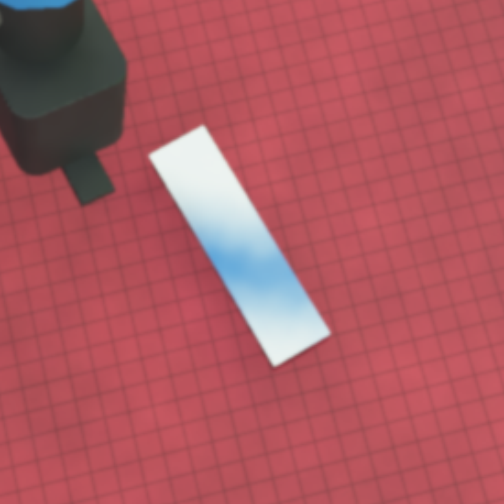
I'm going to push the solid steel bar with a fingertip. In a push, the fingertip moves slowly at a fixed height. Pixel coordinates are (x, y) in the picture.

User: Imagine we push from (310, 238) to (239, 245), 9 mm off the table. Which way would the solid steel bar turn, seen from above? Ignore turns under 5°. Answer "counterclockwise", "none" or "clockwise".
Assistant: none
